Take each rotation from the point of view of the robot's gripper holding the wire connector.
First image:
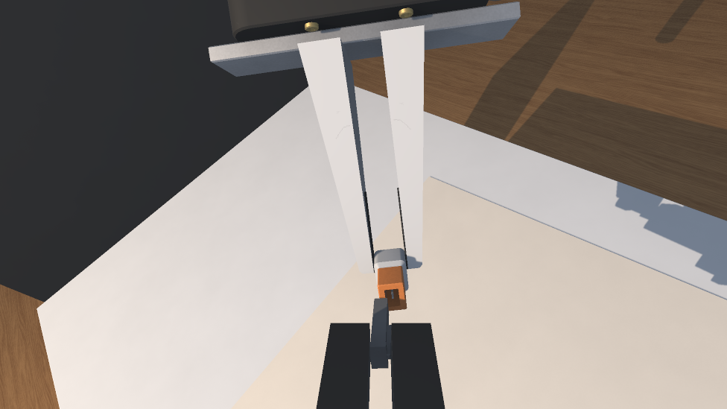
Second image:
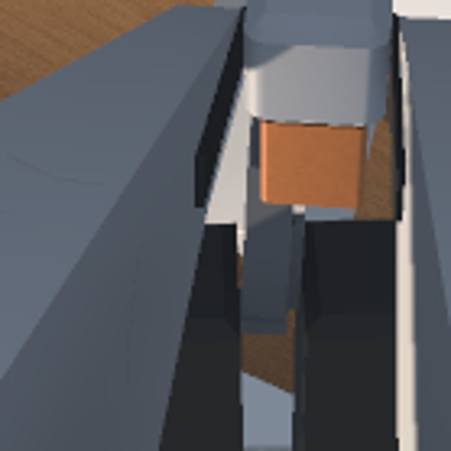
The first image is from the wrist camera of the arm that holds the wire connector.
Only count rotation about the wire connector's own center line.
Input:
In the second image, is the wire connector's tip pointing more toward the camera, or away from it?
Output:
Toward
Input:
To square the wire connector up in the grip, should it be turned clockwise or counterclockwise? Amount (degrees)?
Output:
Clockwise, 5 degrees
